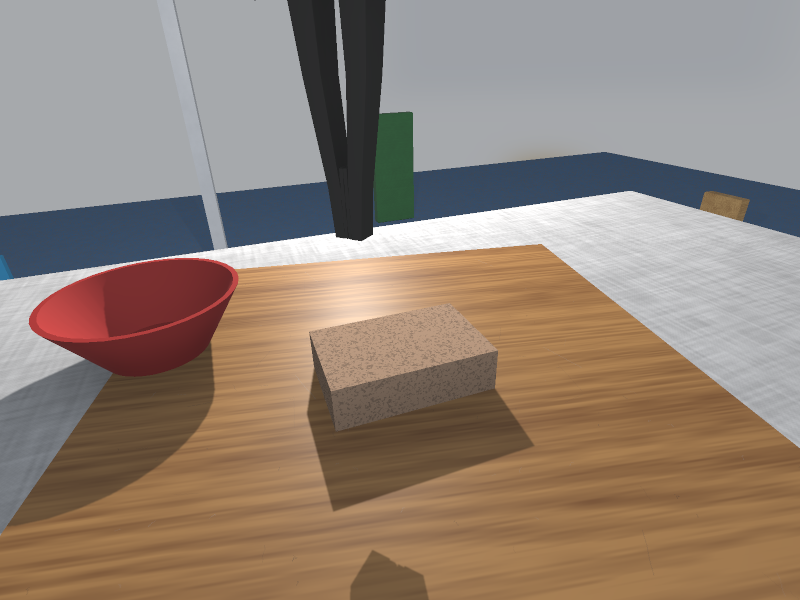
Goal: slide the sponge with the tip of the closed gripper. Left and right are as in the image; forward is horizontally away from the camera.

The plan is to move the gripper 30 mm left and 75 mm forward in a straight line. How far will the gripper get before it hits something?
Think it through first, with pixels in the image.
Path of the gripper's tip: [354, 235] to [322, 202]
Height above the table: 78 mm to 78 mm
Nothing is in the way.
Answer: All the way
